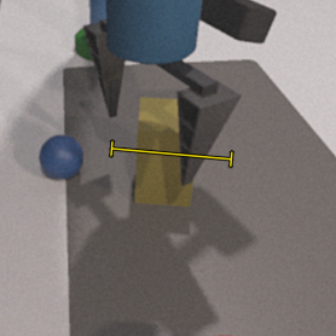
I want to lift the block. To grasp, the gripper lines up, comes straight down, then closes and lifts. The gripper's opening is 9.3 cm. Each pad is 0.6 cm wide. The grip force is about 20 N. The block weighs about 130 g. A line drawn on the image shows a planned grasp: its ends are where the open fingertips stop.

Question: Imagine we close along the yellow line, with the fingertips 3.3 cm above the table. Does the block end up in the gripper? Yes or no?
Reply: Yes
